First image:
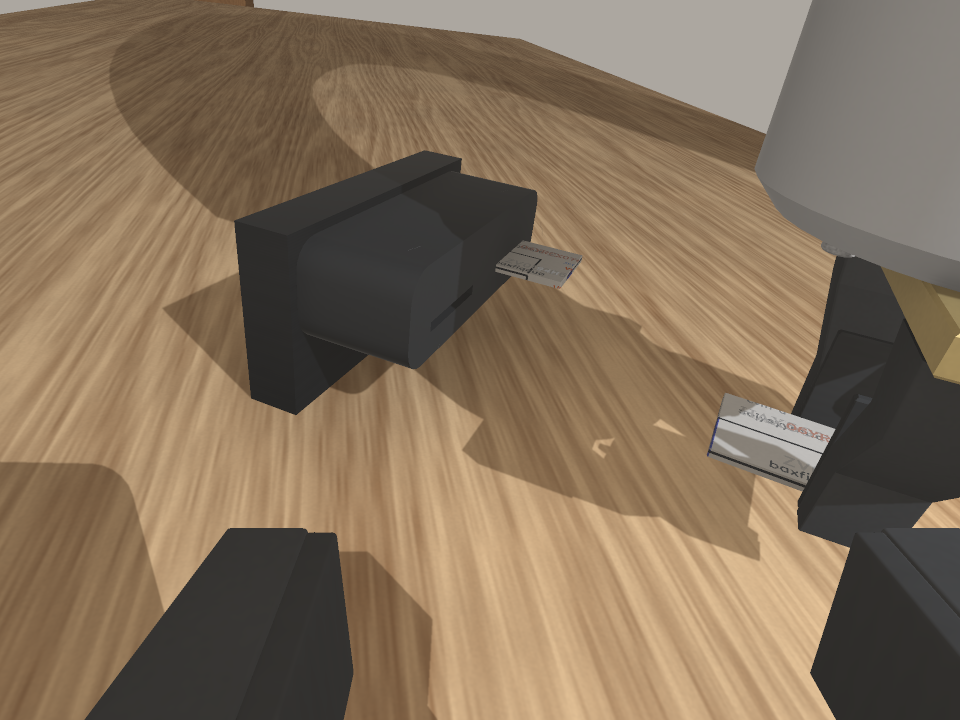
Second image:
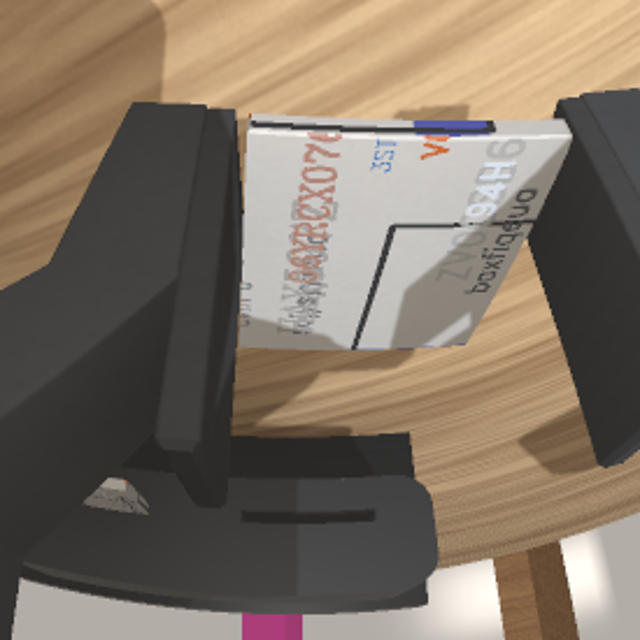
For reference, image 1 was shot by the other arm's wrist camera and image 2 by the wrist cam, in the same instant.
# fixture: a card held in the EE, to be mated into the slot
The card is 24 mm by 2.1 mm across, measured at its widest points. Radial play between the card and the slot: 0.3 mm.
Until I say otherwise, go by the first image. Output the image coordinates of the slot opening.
(453, 307)
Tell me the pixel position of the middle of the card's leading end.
(716, 422)
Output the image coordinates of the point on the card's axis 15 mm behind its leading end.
(789, 447)
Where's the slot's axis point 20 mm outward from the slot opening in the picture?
(530, 329)
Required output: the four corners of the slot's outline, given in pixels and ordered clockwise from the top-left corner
(431, 322), (473, 284), (471, 294), (430, 332)
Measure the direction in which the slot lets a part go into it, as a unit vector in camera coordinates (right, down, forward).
[-0.92, -0.29, 0.27]
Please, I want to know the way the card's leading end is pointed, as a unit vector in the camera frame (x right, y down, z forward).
[-0.89, -0.32, 0.33]
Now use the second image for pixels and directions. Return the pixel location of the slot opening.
(308, 517)
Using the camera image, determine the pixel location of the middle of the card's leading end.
(354, 342)
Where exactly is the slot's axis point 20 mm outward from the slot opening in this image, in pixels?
(310, 495)
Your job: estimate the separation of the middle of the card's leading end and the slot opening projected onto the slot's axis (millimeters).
65 mm
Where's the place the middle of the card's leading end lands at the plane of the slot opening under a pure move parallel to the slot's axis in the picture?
(328, 486)
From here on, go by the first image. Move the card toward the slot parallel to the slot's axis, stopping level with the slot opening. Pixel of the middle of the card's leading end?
(444, 337)
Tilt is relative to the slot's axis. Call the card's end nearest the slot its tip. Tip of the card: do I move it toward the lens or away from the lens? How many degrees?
Toward the lens, 4°
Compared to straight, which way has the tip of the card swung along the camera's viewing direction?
Away from the camera
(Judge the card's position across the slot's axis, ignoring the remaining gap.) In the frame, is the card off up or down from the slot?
down
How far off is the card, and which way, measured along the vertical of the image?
8 mm toward the bottom
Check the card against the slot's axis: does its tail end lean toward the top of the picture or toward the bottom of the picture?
Down
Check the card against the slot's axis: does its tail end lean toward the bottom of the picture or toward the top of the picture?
Down
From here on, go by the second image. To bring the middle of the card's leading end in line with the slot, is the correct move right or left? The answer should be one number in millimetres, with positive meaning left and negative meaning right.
+4
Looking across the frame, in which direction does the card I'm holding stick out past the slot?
To the right.
